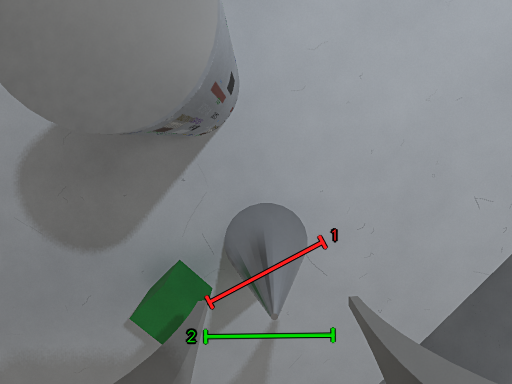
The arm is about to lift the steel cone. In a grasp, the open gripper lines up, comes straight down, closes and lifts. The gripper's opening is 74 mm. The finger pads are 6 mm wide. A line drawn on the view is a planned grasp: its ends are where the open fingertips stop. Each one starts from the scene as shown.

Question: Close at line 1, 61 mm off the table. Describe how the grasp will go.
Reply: It slips out as the fingers close.

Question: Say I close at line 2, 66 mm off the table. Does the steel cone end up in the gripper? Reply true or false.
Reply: false
